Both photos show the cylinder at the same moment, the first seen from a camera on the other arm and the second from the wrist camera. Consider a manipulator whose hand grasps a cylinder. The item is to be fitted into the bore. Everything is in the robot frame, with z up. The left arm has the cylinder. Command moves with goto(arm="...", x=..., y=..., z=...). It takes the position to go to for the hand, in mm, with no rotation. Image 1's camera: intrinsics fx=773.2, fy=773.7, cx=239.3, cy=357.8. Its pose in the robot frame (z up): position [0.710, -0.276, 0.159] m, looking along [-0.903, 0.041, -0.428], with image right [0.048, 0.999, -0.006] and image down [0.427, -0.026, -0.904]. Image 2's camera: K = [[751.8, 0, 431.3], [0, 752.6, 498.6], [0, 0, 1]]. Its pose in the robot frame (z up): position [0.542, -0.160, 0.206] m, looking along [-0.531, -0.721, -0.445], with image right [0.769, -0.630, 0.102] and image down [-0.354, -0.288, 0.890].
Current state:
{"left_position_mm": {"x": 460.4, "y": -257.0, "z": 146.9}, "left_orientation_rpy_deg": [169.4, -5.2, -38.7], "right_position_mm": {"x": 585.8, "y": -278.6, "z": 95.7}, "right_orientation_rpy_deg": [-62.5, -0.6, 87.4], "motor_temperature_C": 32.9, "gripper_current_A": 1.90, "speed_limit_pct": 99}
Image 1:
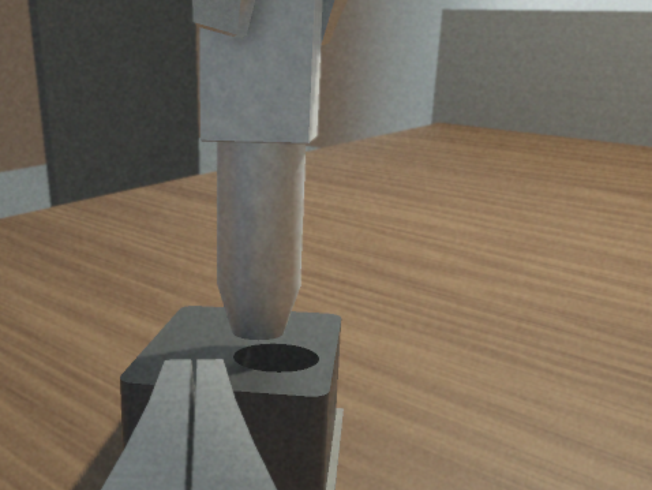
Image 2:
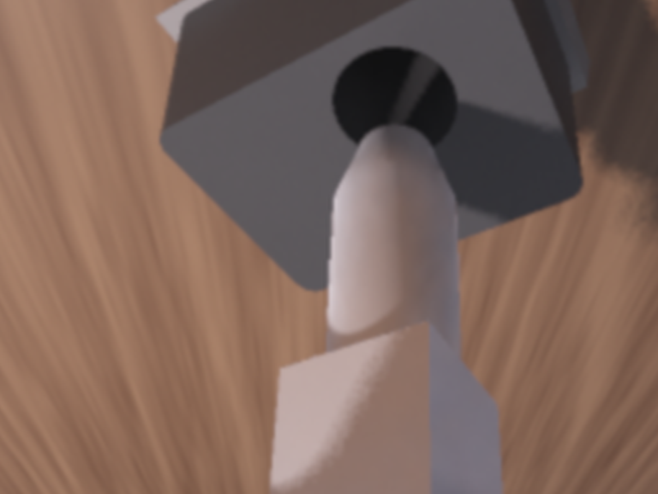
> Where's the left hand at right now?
{"x": 460.4, "y": -257.0, "z": 146.9}

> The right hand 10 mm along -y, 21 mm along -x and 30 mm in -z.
goto(arm="right", x=564.8, y=-288.6, z=65.7)
